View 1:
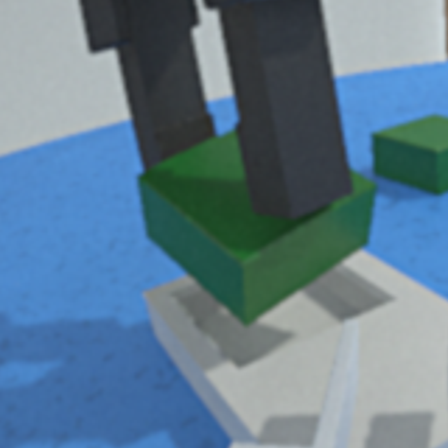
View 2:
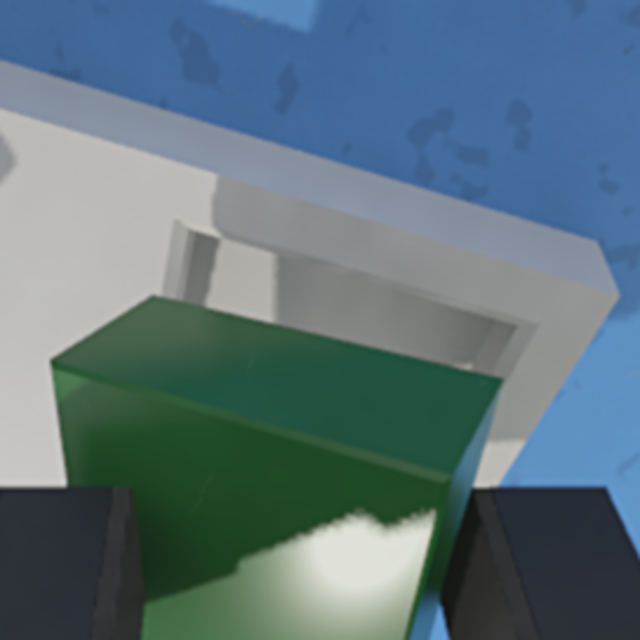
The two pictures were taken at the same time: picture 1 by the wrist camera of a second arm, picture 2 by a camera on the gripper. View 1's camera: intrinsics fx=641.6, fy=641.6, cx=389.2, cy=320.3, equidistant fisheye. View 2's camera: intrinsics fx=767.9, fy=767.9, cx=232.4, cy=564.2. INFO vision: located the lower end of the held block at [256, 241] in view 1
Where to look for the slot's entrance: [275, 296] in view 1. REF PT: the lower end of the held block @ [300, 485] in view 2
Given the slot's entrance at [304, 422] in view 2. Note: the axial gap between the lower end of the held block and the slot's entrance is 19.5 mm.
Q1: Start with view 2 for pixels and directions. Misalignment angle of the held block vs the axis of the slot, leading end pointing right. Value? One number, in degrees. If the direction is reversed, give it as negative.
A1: 19.1
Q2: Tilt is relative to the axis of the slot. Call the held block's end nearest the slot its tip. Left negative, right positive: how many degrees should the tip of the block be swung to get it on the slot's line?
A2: -19.1°
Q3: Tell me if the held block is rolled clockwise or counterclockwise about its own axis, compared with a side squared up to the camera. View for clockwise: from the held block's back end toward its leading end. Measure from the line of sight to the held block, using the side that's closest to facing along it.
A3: counterclockwise
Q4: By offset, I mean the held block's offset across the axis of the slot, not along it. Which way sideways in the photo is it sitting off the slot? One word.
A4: right
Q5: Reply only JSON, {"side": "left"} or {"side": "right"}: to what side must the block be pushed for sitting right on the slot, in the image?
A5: {"side": "left"}
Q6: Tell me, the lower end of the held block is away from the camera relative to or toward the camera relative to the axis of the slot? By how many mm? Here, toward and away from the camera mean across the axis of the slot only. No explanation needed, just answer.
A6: toward, 3.0 mm
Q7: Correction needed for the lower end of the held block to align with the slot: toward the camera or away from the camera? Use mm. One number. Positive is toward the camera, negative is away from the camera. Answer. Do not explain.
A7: -3.0
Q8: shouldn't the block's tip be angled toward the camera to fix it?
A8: yes
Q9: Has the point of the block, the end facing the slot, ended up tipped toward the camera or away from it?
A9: Away from it
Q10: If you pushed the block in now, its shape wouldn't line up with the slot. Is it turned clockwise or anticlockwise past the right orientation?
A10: It's turned anticlockwise past it.
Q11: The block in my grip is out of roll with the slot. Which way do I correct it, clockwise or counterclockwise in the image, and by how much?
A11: Clockwise, by 12.8°.
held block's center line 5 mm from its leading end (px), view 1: [255, 228]
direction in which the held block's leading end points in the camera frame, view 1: [-0.13, 0.64, 0.76]
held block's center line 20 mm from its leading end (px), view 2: [235, 567]
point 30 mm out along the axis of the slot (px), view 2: [286, 552]
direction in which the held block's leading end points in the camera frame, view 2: [0.46, -0.57, 0.68]
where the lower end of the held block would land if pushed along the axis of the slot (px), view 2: [310, 407]
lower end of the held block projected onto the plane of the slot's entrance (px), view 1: [266, 299]
